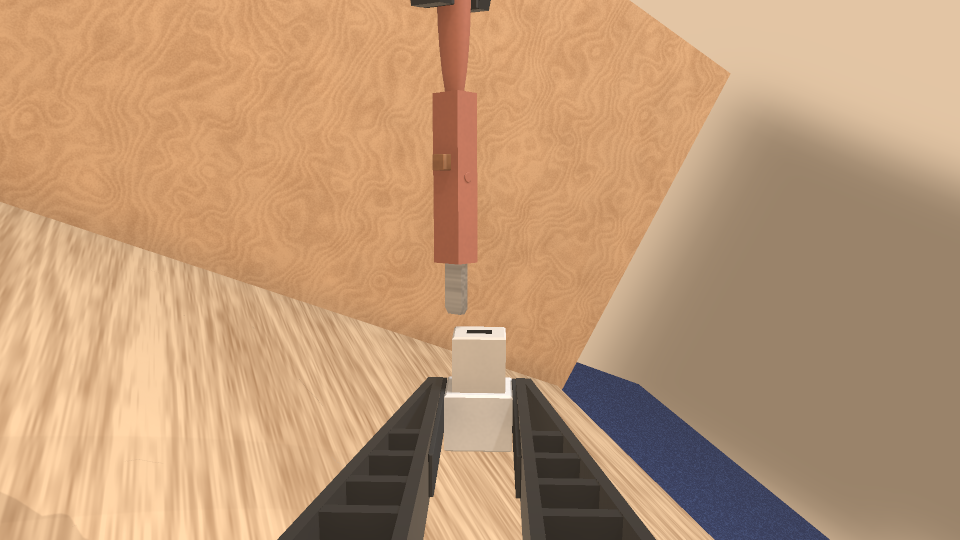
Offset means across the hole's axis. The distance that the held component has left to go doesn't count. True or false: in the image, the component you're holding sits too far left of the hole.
True

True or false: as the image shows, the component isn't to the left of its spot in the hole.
False

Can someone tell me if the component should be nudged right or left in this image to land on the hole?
It should be nudged right.

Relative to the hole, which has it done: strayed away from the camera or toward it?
away

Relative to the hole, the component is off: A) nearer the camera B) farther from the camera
B

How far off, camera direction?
2.8 mm too far from the camera.

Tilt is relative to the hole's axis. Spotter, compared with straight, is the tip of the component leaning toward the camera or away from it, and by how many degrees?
Toward the camera, 6.1°

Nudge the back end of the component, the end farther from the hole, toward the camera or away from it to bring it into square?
Toward the camera

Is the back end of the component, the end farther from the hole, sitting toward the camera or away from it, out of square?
Away from it
